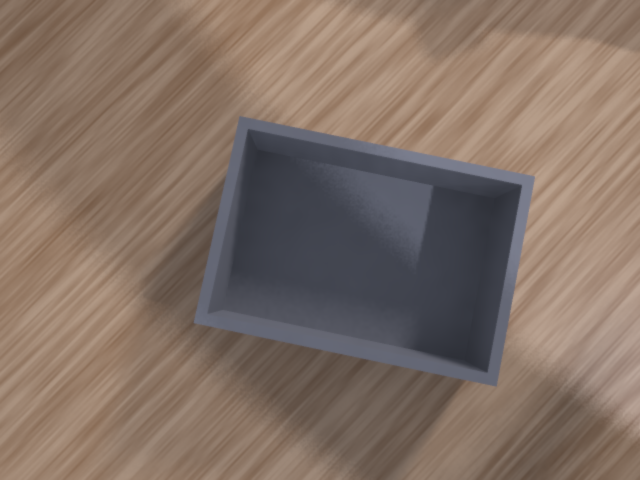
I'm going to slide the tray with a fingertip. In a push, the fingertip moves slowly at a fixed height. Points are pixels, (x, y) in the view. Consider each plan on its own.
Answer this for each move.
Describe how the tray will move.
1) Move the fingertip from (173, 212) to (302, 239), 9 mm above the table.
It slides along with almost no turn.
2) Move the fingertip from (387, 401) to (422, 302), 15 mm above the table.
It slides, and turns counterclockwise by about 25° (seen from above).
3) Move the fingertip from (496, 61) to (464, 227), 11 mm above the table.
It slides, and turns clockwise by about 20° (seen from above).
